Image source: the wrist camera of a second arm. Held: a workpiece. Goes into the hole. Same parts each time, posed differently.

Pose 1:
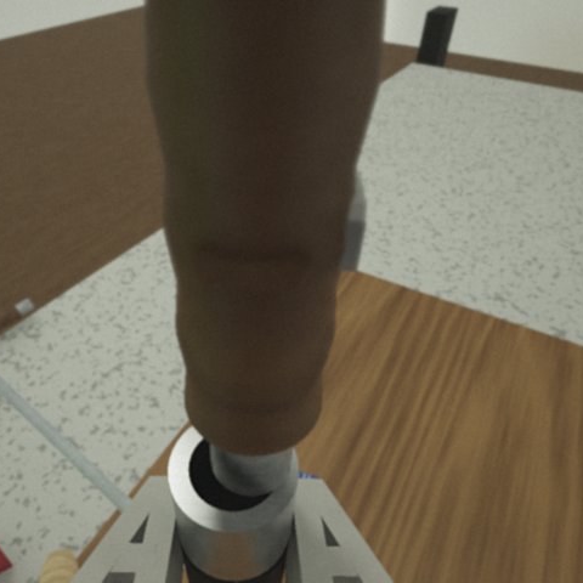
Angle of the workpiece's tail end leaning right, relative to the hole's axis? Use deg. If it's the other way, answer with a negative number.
0.0
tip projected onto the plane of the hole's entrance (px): [251, 460]
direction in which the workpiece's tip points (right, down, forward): [0.00, 0.76, 0.65]

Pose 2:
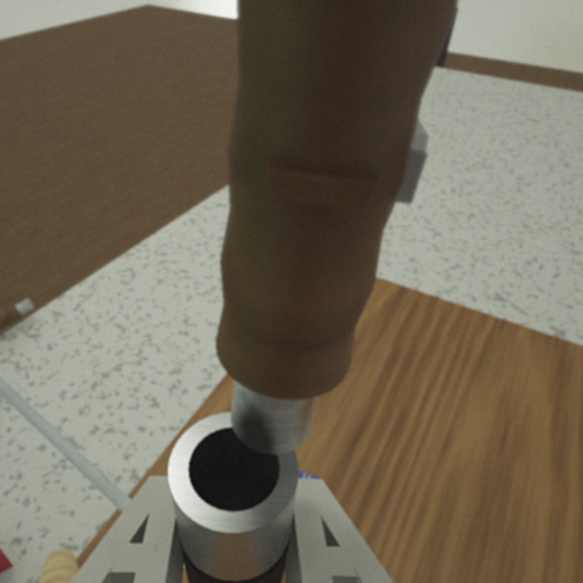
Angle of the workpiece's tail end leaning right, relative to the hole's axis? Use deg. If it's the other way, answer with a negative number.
3.9
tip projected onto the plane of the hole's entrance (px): [268, 437]
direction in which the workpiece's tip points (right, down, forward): [-0.07, 0.79, 0.61]

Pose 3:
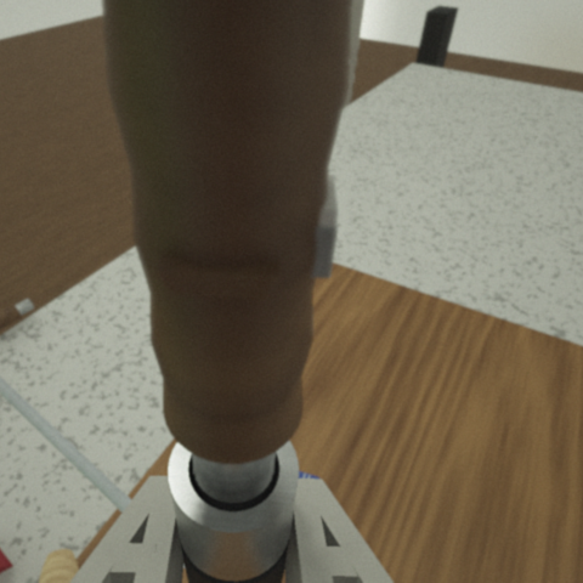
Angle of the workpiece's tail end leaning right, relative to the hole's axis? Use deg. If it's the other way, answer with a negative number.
0.0
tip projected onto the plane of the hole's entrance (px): [233, 466]
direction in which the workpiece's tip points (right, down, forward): [0.00, 0.76, 0.65]

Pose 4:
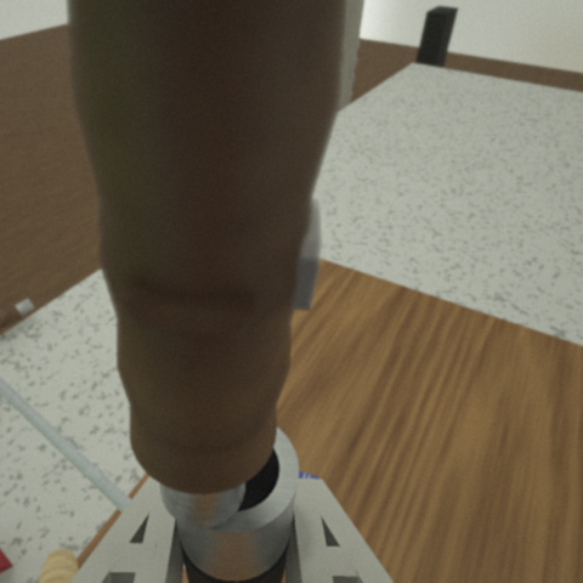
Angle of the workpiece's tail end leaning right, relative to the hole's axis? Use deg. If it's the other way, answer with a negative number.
3.1
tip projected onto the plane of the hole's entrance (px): [203, 488]
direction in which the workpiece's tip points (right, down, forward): [-0.06, 0.75, 0.66]

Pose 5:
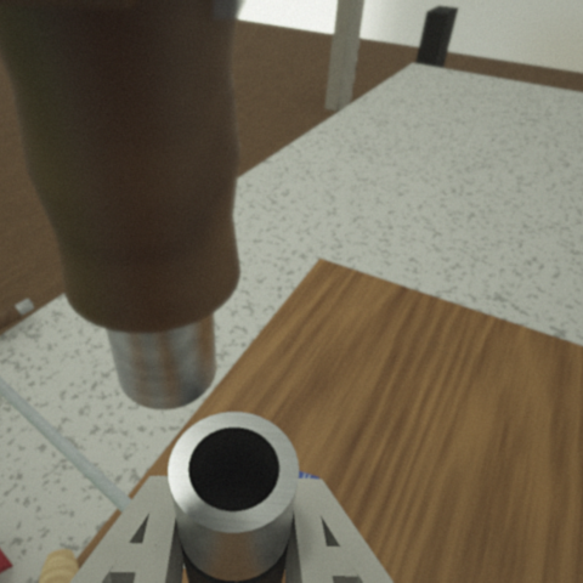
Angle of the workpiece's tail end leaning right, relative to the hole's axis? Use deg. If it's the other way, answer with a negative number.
0.0
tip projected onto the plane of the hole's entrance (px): [181, 459]
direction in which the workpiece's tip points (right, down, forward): [0.00, 0.76, 0.65]

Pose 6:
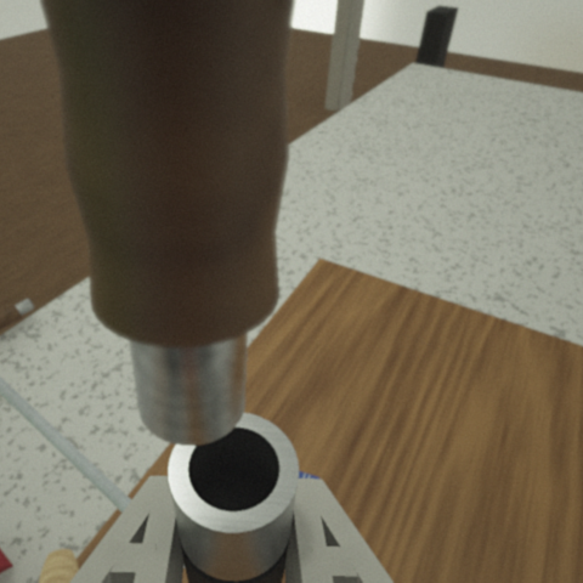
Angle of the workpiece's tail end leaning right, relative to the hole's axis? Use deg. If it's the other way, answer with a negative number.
1.4
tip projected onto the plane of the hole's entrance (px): [202, 496]
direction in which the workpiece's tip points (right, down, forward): [-0.02, 0.84, 0.55]

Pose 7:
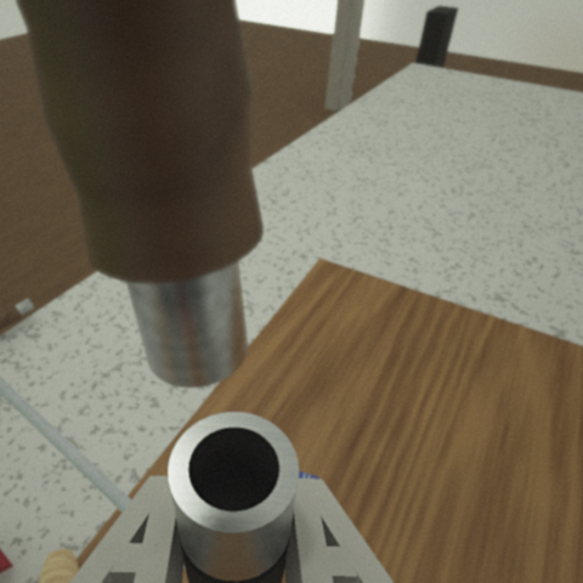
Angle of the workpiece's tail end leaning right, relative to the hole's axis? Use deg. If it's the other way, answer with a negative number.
-5.1
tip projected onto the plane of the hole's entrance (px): [207, 459]
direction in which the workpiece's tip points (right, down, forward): [0.10, 0.83, 0.55]

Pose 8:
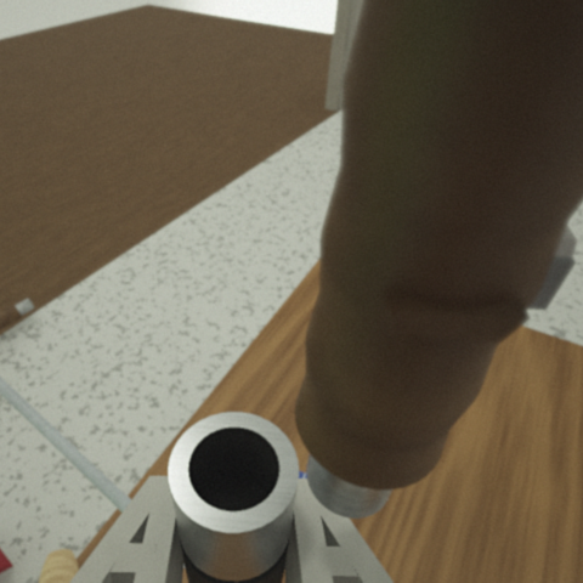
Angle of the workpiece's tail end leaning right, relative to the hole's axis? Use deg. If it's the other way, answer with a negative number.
0.9
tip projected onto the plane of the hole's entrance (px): [346, 481]
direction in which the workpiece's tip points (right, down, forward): [-0.01, 0.72, 0.69]
